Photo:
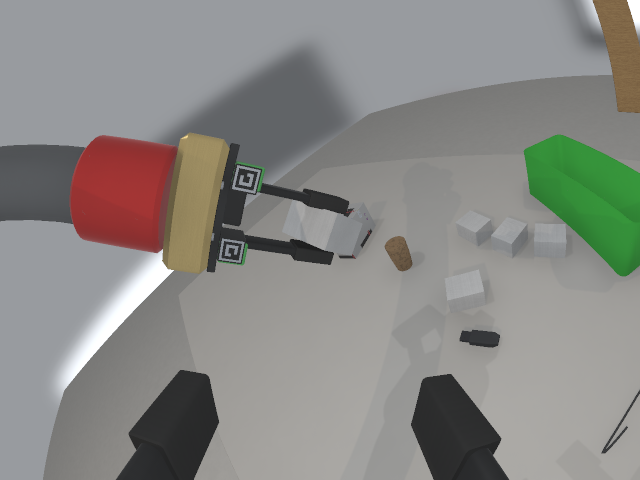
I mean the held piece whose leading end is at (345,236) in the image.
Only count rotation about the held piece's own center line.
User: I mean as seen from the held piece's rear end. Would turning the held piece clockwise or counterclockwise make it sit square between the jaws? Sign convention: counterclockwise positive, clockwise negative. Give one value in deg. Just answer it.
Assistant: -9.4
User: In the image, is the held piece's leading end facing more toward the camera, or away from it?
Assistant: Toward
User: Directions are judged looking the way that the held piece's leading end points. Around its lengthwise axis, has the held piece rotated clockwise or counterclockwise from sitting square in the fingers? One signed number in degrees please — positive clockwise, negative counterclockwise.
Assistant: -9.4
